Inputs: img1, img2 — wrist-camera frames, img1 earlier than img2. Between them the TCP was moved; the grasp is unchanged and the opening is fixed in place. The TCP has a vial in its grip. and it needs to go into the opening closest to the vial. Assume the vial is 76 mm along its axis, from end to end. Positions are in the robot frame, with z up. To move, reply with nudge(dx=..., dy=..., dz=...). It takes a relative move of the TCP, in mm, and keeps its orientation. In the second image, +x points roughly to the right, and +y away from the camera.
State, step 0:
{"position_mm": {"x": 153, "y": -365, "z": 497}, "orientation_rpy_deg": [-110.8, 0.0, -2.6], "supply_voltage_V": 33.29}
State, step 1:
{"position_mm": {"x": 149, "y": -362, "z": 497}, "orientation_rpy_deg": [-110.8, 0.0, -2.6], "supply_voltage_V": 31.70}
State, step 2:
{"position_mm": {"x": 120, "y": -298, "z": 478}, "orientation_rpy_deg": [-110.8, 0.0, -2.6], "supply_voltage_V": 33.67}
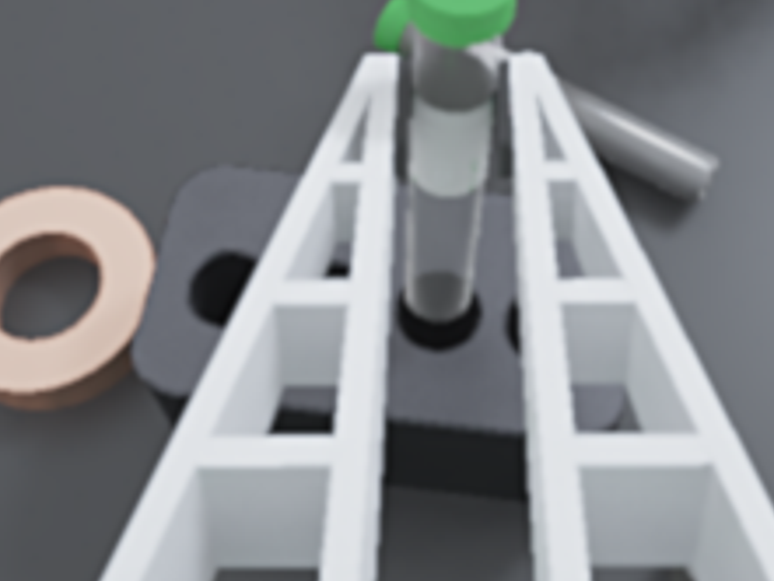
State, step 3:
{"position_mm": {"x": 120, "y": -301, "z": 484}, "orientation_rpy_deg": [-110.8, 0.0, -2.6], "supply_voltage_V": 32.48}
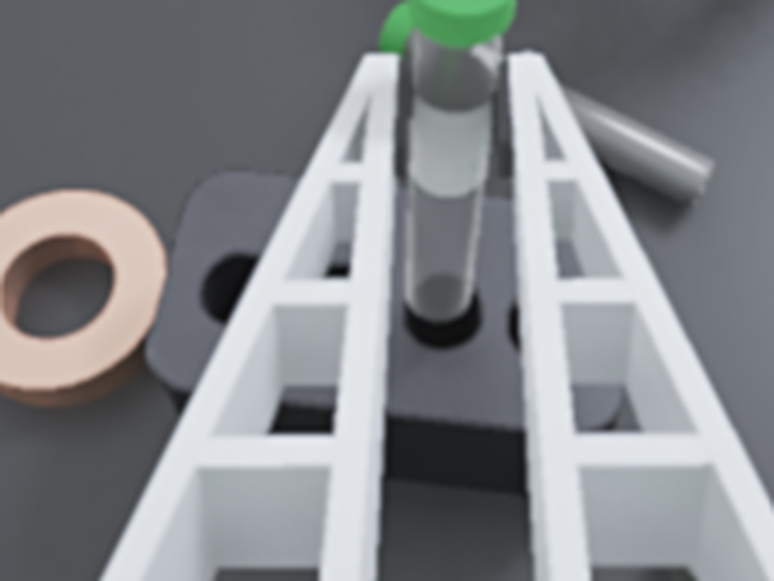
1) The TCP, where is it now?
{"x": 120, "y": -301, "z": 484}
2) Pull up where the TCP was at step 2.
{"x": 120, "y": -298, "z": 478}
